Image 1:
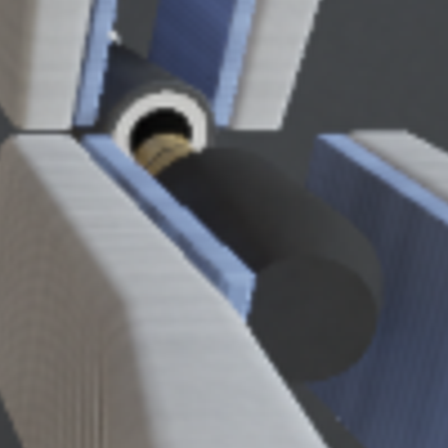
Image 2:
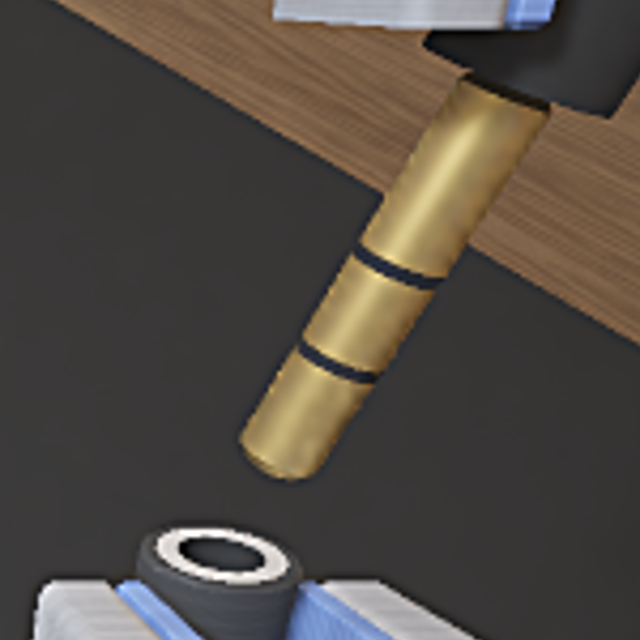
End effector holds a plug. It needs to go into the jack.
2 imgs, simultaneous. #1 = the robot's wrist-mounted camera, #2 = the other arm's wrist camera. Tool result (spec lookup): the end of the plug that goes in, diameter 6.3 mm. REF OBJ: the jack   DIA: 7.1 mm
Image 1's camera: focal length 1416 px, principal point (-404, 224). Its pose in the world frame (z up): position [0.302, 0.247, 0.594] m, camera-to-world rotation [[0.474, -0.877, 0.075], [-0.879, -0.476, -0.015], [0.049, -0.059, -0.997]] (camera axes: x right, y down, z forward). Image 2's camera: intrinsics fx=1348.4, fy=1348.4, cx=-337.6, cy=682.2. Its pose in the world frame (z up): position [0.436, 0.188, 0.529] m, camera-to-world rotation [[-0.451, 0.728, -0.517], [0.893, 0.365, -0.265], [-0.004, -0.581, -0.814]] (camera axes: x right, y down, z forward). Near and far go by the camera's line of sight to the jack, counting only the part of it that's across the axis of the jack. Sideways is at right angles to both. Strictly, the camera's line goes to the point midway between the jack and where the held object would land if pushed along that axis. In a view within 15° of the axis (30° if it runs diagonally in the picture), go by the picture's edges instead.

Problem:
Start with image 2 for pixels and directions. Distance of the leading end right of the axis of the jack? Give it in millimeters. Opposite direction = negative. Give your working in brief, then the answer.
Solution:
Leading end at (271, 464), jack at (221, 554)
Gap along the axis ≈ 7.7 mm
Pushed straight in, it lands at (249, 551)
Its miss has a component of 27.2 px right
Scale that way ≈ 13.02 px/mm
Offset = 27.2 / 13.02 = 2.1 mm
=> +2.1
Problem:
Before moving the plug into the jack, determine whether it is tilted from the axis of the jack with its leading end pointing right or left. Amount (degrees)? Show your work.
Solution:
Leading end at (271, 464)
30 mm back along its center line: (514, 80)
If it were straight, that would be at (375, 51)
The difference has a component of 145.0 px right
At about 16.55 px/mm, that's 145.0 / 16.55 = 8.8 mm
Its back end leans asin(8.8 / 30) = 17° that way, so its leading end points left
=> 17° left
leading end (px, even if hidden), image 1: (164, 163)
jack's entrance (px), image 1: (160, 137)
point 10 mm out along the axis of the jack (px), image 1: (199, 166)
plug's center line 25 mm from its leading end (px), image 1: (206, 210)
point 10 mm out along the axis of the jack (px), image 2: (248, 439)
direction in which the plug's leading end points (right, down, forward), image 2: [-0.27, 0.76, 0.60]
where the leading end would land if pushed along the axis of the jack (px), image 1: (135, 142)
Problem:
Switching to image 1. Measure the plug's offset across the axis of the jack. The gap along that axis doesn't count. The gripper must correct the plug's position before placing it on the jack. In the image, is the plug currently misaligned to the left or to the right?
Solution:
To the left
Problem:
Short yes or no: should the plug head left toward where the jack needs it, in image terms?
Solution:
No
